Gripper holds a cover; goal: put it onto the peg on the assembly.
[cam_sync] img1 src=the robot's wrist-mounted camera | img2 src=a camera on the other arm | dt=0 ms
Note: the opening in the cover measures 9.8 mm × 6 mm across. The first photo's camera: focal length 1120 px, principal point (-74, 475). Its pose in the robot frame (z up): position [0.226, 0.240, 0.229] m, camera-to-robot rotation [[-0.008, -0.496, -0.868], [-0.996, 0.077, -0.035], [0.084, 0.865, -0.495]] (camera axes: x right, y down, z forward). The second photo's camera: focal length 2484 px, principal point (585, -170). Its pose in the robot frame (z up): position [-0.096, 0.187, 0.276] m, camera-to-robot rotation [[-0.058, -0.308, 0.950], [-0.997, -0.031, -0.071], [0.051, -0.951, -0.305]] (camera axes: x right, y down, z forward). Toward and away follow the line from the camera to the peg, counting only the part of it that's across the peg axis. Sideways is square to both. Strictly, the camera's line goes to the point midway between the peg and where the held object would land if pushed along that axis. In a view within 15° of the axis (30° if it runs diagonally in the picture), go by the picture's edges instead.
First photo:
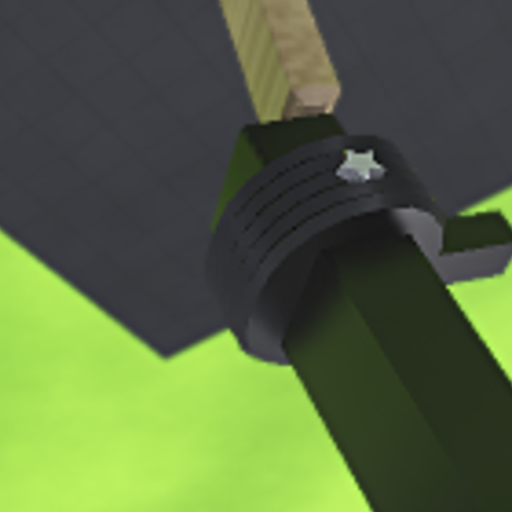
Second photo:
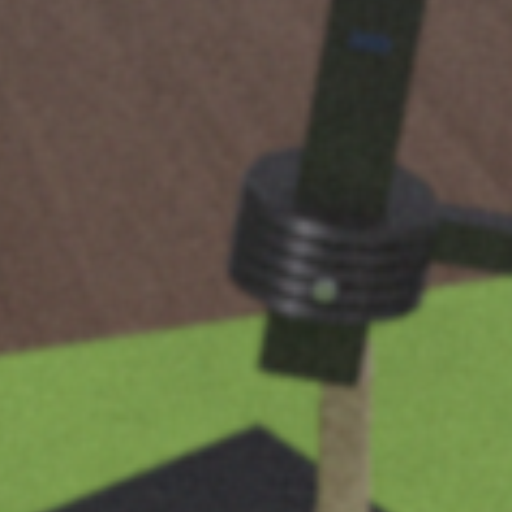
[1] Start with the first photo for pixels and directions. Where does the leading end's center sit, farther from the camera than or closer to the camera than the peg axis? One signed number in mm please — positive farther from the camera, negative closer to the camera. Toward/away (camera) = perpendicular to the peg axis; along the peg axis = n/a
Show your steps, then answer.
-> The first photo: leading end at (268, 172), peg at (306, 129)
The second photo: leading end at (312, 351), peg at (347, 350)
Let g be the gap along the axis, d the offset away from the first photo's camera, and s the offset to the right in the first photo
s ≈ -5.0 mm
In the first photo it looks 2.6 mm out along the axis: 0.75 g + 0.67 d + 0.02 s = 2.6
In the second photo it looks -0.1 mm out along the axis: 0.87 g - 0.44 d + 0.22 s = -0.1
Solving: g = 2.0 mm, d = 1.8 mm
Final answer: +1.8

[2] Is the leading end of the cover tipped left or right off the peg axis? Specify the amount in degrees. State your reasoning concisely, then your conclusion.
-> Leading end at (268, 172)
30 mm back along its center line: (396, 380)
If it were straight, that would be at (342, 401)
The difference has a component of 57.9 px right
At about 11.34 px/mm, that's 57.9 / 11.34 = 5.1 mm
Its rear end leans asin(5.1 / 30) = 10° that way, so its leading end points left
Final answer: left, 10 degrees

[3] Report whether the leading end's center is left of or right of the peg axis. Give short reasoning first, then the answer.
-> Leading end at (268, 172), peg at (306, 129)
Gap along the axis ≈ 2.0 mm
Pushed straight on, it lands at (264, 158)
Its miss has a component of 49.4 px left
Scale that way ≈ 9.95 px/mm
Offset = 49.4 / 9.95 = 5.0 mm
Final answer: left
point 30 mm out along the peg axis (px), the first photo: (387, 357)
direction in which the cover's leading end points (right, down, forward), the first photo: [-0.23, -0.80, 0.55]
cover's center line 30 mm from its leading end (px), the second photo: (362, 81)
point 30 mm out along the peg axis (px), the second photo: (353, 89)
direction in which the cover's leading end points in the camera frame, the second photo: [-0.20, 0.96, 0.22]
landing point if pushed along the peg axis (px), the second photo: (311, 368)
